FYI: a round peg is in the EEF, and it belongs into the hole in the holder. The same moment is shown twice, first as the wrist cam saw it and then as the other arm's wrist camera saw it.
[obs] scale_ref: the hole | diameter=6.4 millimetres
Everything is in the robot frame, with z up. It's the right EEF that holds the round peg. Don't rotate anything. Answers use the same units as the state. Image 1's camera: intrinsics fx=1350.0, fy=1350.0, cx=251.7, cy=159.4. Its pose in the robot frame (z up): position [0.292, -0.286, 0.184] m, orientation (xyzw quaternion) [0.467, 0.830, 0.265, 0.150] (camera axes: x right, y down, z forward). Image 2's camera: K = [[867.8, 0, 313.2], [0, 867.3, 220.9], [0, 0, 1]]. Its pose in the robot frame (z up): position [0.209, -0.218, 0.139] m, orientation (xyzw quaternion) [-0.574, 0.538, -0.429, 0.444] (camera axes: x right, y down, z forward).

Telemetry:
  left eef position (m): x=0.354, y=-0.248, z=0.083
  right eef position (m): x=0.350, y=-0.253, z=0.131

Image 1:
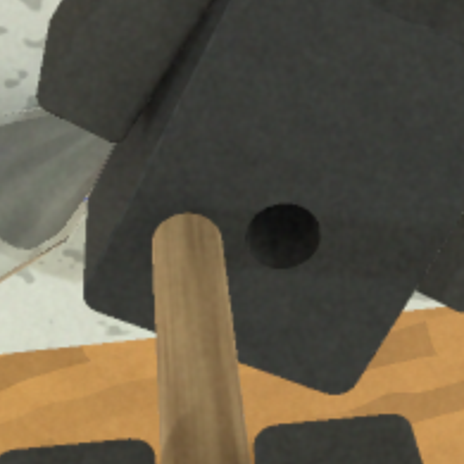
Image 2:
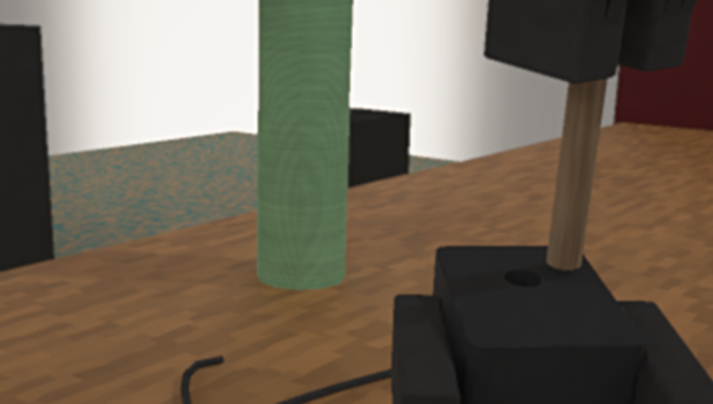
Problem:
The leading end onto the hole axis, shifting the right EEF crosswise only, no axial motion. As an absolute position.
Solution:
x=0.346, y=-0.246, z=0.130

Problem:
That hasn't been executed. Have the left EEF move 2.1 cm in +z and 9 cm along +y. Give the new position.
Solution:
x=0.354, y=-0.158, z=0.104
